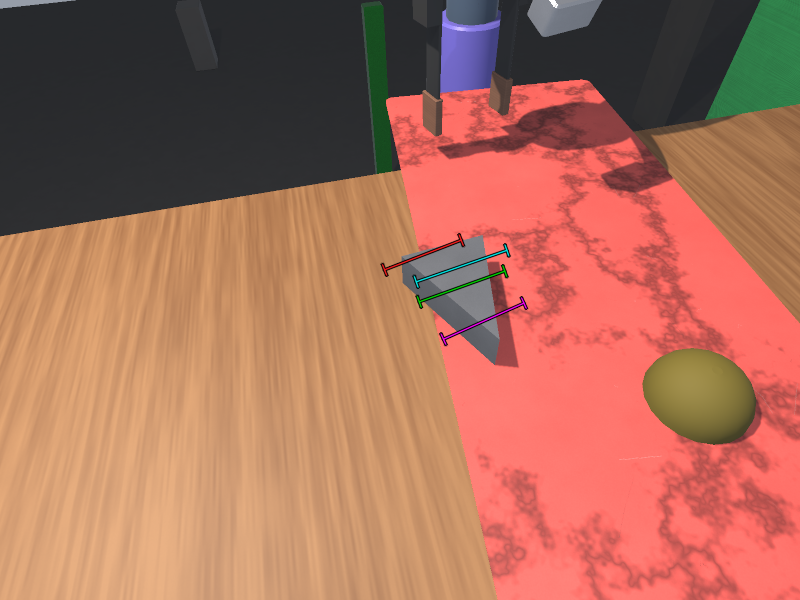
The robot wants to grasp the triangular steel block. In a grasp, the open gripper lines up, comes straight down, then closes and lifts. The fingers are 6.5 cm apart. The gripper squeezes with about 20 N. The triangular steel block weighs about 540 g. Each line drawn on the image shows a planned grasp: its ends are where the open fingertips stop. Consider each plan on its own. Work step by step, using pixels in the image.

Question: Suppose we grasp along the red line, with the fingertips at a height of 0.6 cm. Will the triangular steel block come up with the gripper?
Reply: Open fingertips: [384, 269] and [461, 240]
Way in: clear.
Between the pads: nothing. They close 0.3 cm to the side of it.
Answer: No

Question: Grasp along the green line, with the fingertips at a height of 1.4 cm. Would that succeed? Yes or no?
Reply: Open fingertips: [419, 301] and [504, 271]
Way in: clear.
The fingers overlap it by 1.2 cm from their tips.
Width at the pads: 4.7 cm
Once gripped, the pads press on it about 20° from head-on.
Weight: about 540 g
Center of mass: [458, 286], 0.2 cm horizontally from the middle of where it's gripped
The pads can hold that.
Answer: Yes
